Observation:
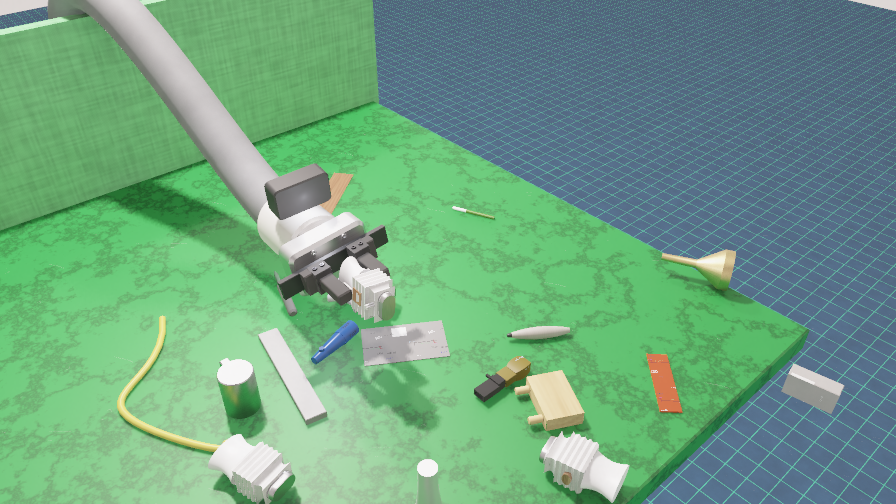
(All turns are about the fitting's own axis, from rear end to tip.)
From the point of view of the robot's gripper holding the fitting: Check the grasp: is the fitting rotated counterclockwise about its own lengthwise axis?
yes

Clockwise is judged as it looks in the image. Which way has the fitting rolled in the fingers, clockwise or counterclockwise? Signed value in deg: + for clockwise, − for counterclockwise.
16

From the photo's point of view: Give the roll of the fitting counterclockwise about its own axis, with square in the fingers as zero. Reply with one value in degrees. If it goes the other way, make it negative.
-16
